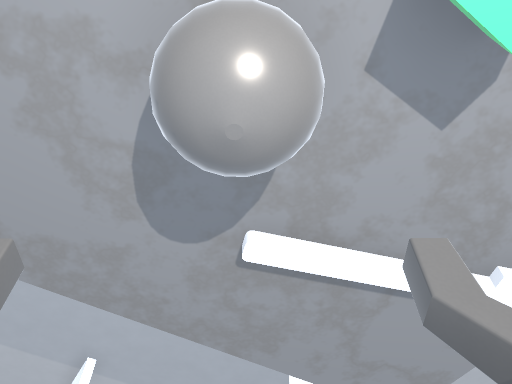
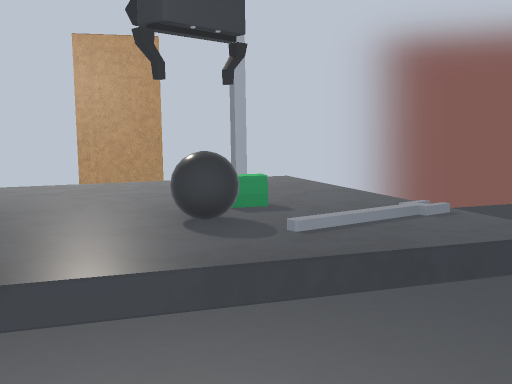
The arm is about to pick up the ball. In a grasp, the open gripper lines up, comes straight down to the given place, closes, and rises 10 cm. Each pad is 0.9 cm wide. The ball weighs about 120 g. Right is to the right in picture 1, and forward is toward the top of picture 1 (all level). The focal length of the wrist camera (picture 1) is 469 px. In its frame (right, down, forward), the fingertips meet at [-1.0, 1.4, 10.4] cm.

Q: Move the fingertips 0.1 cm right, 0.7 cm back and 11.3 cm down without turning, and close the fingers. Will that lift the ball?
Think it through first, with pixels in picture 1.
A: Open fingertips: [135, 83] and [336, 82]
Their height above the table: 3.0 cm
Way in: clear.
The fingers overlap it by 4.2 cm from their tips.
Width at the pads: 7.1 cm
Once gripped, the pads press on it head-on.
Weight: about 120 g
Center of mass: [237, 90], 0.1 cm horizontally from the middle of where it's gripped
The pads can hold that.
Answer: Yes.

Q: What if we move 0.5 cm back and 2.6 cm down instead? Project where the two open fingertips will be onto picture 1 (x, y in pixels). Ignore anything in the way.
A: [63, 201] and [377, 201]

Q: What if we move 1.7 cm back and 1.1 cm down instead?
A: [54, 272] and [383, 272]

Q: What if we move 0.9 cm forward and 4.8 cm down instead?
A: [76, 118] and [369, 117]

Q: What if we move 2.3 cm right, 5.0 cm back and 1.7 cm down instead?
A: [162, 332] and [436, 332]

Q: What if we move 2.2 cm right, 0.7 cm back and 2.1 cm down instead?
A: [140, 220] and [462, 220]
